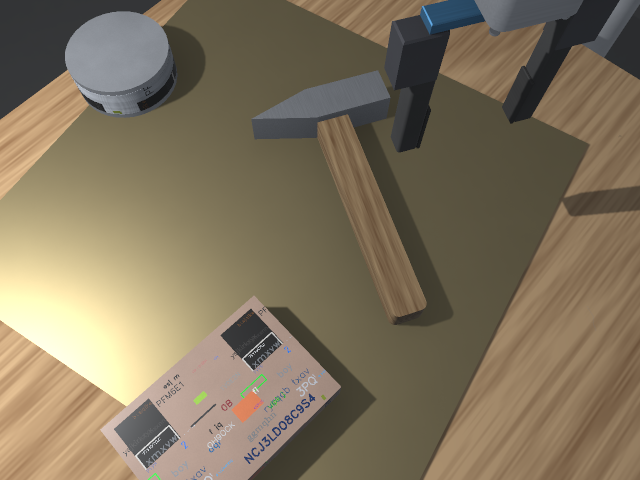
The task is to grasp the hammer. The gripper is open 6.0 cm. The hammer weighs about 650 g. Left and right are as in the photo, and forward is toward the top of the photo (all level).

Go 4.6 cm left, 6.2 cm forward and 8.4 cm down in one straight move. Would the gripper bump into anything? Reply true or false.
false
